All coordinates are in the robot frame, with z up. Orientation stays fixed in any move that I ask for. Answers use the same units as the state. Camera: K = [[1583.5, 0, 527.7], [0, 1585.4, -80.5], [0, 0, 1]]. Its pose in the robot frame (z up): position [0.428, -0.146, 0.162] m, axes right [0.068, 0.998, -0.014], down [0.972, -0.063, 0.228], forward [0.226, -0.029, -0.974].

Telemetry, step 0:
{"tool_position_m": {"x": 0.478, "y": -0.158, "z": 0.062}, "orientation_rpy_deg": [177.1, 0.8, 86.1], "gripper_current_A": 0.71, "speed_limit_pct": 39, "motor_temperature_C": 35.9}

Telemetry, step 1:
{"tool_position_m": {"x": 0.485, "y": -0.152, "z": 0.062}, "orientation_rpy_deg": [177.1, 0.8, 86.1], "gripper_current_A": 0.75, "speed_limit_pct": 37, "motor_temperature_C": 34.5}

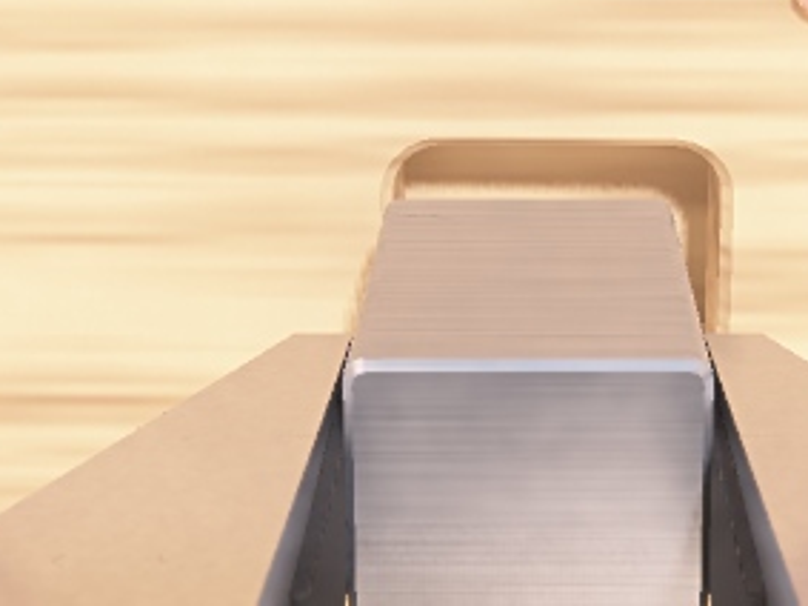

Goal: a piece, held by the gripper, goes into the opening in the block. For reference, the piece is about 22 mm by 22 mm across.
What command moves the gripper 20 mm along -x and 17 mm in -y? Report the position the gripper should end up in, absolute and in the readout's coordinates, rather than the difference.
{"x": 0.465, "y": -0.169, "z": 0.062}
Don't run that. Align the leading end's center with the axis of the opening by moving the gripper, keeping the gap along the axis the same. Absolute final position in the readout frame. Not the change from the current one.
{"x": 0.489, "y": -0.150, "z": 0.062}
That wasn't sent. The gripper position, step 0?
{"x": 0.478, "y": -0.158, "z": 0.062}
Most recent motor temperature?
34.5 C
